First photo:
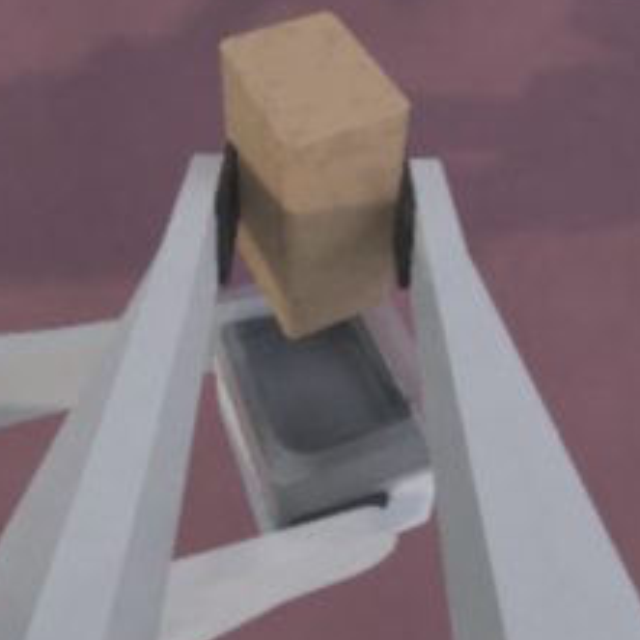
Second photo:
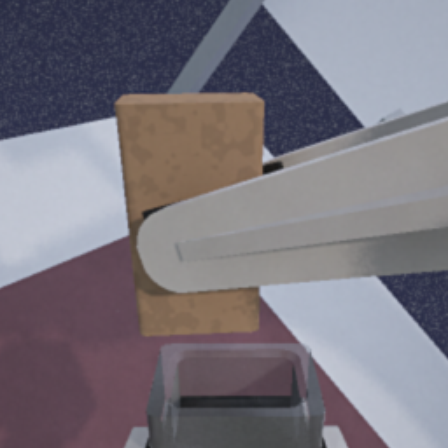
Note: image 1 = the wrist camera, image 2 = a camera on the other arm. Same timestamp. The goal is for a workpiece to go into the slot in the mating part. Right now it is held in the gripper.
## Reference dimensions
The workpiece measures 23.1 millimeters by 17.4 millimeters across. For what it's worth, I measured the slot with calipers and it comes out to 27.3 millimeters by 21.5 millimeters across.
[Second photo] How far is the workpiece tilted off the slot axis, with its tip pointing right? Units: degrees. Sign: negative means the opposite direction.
0
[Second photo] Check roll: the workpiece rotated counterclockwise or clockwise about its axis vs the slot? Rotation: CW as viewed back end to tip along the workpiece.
Counterclockwise
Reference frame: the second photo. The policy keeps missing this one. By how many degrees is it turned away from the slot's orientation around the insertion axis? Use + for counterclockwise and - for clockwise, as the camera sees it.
5°
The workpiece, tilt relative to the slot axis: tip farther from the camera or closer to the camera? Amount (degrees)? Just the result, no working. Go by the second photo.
0°
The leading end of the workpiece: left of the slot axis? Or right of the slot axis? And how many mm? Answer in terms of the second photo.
7.5 mm left
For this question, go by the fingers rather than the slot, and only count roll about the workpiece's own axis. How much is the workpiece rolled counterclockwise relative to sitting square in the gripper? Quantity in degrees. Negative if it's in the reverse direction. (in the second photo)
+27
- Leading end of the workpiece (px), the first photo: [308, 264]
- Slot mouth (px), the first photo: [324, 355]
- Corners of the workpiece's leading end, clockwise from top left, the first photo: [230, 231], [324, 198], [391, 299], [289, 341]
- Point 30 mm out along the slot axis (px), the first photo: [328, 237]
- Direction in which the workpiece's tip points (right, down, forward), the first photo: [-0.01, 0.76, 0.65]
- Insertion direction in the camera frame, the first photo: [-0.01, 0.76, 0.65]
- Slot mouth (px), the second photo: [235, 376]
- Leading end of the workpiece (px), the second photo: [198, 314]
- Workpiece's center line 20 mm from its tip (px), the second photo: [194, 216]
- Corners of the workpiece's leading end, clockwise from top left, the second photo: [144, 299], [250, 295], [260, 331], [139, 336]
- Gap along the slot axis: 15.0 mm
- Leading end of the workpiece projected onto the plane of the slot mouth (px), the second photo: [201, 376]
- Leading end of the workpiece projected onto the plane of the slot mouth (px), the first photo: [307, 319]
